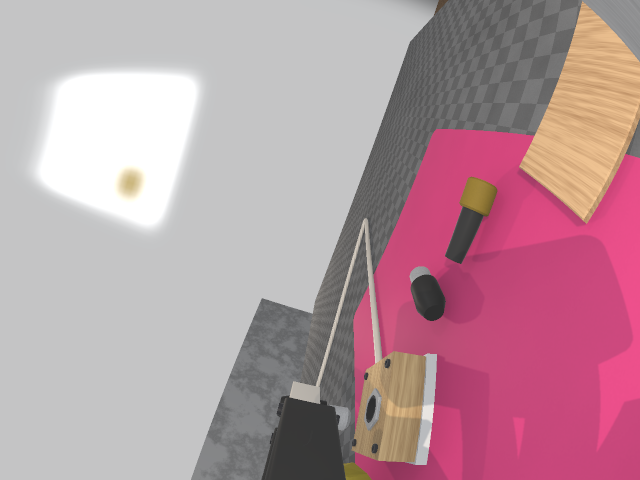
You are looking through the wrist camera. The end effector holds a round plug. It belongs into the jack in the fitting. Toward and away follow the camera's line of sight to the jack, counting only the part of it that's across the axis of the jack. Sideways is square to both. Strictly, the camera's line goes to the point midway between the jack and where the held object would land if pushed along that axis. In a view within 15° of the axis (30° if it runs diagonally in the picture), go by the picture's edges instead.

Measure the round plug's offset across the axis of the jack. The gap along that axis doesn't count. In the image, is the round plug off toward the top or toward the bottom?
Bottom

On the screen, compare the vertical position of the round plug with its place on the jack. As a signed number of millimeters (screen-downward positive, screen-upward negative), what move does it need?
-7.8 mm
